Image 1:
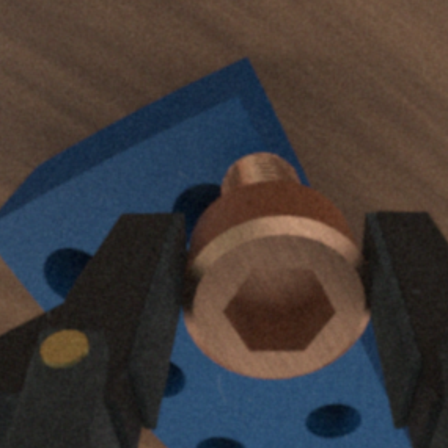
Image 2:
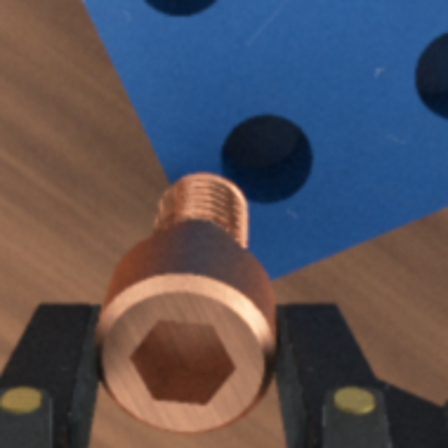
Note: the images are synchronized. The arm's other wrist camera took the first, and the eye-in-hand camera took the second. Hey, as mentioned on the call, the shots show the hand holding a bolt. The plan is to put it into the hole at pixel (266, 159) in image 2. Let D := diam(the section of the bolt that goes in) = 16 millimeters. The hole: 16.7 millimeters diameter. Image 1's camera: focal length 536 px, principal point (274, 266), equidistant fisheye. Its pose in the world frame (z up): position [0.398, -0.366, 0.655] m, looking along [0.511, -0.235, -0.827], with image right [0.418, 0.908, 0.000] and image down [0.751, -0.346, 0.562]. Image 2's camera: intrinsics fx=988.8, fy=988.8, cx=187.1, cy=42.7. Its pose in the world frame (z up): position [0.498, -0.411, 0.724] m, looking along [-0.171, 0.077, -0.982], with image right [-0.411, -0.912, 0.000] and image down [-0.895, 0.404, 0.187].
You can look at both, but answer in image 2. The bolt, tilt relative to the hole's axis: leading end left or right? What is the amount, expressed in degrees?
Right, 5.2 deg
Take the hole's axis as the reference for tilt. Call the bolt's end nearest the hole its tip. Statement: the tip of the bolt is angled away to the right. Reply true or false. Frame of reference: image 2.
true
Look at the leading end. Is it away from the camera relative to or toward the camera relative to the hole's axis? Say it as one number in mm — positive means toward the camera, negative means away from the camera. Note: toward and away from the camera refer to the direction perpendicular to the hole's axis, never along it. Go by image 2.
-6.8
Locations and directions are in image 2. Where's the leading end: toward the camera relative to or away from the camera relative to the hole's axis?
Away
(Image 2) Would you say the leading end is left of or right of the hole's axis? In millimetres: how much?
Left, 12.4 mm
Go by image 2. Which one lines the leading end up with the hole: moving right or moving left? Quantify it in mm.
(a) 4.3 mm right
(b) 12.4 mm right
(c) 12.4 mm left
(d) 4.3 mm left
b
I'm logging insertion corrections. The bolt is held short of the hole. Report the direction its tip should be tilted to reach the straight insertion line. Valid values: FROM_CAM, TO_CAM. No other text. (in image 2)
FROM_CAM
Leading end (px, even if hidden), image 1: (260, 188)
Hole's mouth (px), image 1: (209, 217)
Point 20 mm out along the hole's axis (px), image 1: (198, 270)
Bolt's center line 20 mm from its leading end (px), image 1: (267, 229)
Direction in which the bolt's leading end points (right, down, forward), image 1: [-0.08, -0.47, 0.88]
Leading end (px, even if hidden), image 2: (203, 211)
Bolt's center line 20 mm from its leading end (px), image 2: (195, 268)
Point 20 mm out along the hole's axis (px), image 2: (276, 197)
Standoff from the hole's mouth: 3.6 mm
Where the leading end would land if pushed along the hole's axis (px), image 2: (203, 204)
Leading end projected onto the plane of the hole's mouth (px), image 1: (261, 181)
